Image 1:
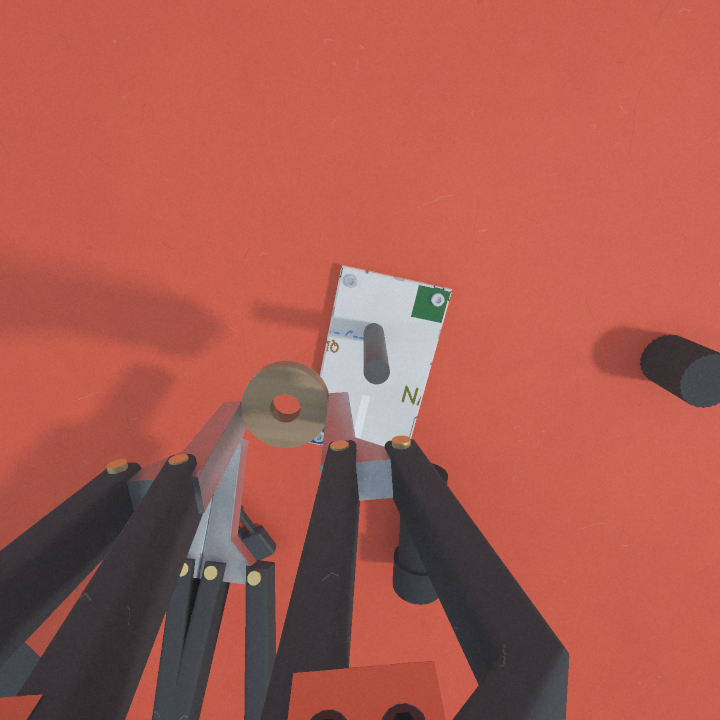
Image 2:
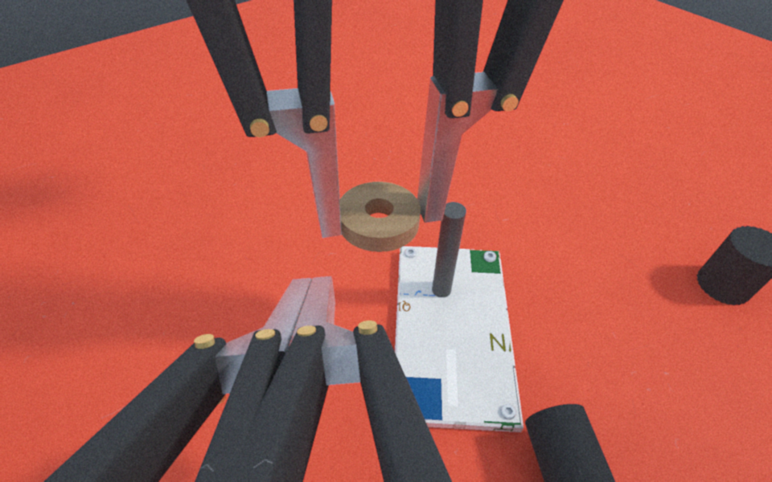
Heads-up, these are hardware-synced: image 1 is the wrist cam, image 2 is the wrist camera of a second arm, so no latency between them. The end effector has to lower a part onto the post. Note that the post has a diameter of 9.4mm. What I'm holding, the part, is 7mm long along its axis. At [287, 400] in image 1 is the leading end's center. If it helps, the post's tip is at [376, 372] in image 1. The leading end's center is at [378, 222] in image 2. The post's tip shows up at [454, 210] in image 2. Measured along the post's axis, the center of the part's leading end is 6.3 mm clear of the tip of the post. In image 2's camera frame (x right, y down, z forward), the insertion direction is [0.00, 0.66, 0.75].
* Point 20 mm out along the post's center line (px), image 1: [378, 393]
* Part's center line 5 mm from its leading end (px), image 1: [286, 405]
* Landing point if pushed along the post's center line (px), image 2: [378, 234]
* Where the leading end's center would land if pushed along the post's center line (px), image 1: [290, 393]
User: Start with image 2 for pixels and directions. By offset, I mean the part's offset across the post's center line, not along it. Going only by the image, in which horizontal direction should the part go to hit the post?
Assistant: Rightward
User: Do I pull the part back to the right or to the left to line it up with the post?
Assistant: right
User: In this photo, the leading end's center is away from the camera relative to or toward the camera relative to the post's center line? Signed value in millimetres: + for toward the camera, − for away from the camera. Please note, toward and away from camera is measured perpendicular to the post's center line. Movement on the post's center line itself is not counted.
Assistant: 16.0
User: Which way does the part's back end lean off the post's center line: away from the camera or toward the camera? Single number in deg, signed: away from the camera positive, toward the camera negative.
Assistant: 2
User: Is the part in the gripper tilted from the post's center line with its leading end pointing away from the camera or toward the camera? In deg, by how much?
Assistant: Toward, 2°
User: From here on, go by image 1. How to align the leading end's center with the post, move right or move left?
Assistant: Right
